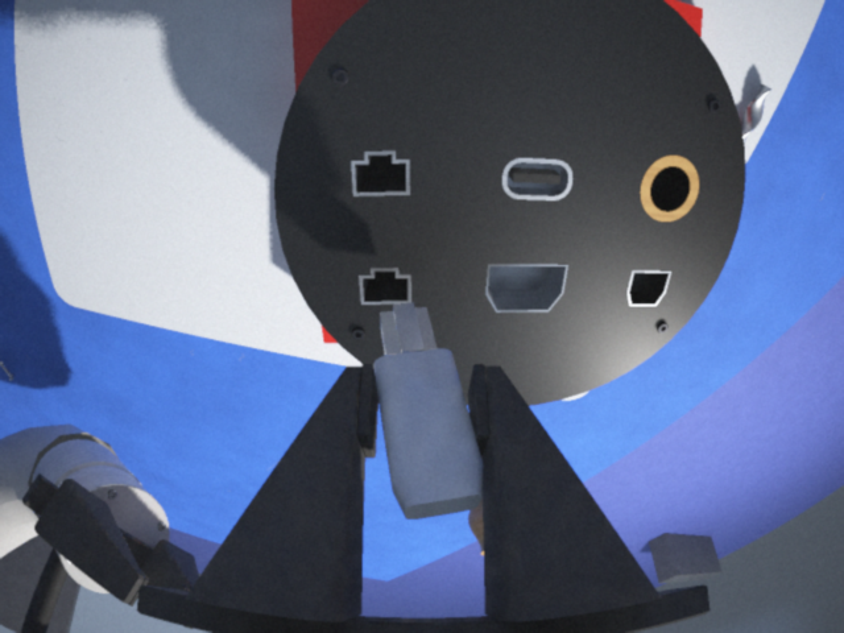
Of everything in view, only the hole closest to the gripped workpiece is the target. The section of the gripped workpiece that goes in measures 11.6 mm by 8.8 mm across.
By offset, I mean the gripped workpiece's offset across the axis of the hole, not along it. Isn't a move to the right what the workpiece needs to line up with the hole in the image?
No

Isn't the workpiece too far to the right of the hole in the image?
Yes

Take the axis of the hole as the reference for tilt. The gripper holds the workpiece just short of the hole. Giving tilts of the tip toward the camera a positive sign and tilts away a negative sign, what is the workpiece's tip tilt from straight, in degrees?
+13.7°

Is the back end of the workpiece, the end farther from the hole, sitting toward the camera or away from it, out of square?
Away from it

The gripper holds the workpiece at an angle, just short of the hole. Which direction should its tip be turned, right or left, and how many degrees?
Right, 10.3 degrees
